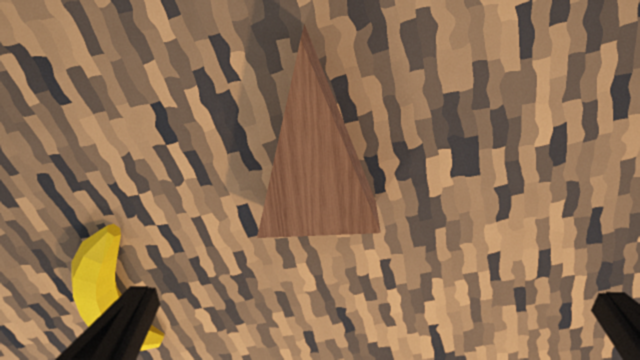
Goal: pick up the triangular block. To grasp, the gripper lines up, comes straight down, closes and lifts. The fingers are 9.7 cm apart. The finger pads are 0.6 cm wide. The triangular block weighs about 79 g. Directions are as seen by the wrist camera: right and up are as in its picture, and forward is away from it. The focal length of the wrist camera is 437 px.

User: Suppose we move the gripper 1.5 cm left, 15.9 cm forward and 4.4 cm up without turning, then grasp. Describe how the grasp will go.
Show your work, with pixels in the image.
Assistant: Open fingertips: (233, 149) and (398, 150)
Their height above the table: 0.5 cm
Way in: clear.
The fingers overlap it by 2.8 cm from their tips.
Width at the pads: 4.6 cm
Once gripped, the pads press on it about 20° from head-on.
Weight: about 79 g
Center of mass: (314, 166), 0.5 cm horizontally from the middle of where it's gripped
The pads can hold that.
Answer: It's held firmly, and lifts cleanly.
